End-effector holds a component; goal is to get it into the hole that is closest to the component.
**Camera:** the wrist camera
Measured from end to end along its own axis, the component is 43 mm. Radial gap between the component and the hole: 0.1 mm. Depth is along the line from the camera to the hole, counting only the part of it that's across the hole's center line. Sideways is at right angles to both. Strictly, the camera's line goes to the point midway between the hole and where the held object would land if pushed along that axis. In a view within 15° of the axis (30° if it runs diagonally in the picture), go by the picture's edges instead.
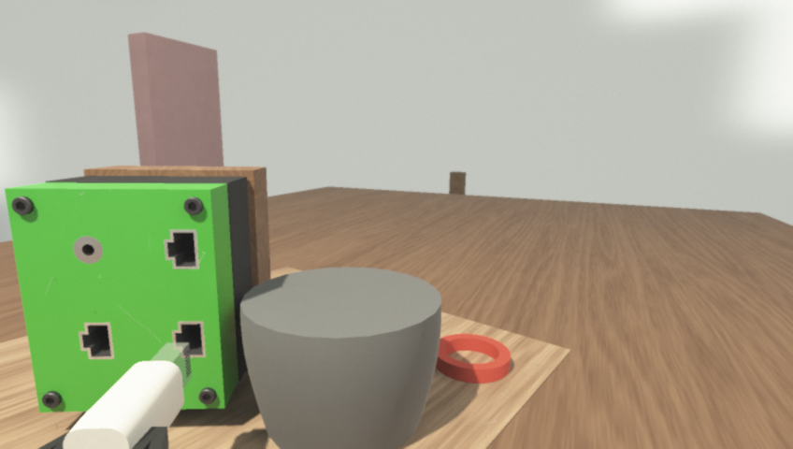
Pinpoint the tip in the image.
[179, 360]
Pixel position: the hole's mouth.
[191, 339]
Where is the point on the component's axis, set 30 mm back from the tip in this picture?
[129, 421]
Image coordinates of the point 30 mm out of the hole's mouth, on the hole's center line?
[152, 386]
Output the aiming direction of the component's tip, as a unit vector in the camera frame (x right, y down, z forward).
[-0.06, -0.19, 0.98]
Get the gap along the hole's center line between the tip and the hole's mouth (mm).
20.5 mm
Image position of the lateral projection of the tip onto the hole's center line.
[166, 369]
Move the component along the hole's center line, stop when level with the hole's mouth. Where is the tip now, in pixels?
[203, 331]
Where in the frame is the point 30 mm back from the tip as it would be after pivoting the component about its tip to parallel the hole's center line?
[129, 421]
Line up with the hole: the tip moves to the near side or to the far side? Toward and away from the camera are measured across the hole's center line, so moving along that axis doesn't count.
far side
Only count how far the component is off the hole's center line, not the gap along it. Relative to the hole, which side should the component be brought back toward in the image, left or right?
Left
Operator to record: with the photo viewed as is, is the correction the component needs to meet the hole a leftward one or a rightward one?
Leftward
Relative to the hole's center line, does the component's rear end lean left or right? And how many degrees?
0 degrees
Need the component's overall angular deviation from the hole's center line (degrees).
0 degrees
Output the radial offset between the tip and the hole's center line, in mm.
5.1 mm
